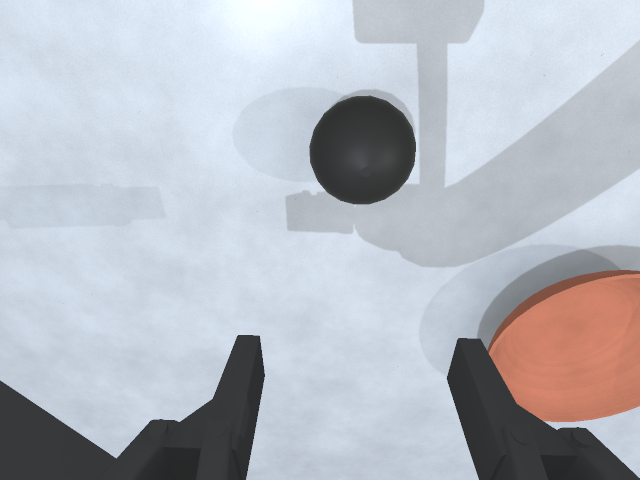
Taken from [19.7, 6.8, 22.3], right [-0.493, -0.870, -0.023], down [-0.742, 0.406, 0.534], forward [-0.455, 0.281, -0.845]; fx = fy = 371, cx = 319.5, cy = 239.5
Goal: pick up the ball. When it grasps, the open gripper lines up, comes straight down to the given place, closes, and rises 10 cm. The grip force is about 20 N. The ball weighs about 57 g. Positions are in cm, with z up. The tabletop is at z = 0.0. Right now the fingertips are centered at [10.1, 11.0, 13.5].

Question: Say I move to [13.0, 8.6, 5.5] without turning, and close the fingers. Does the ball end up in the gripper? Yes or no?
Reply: No
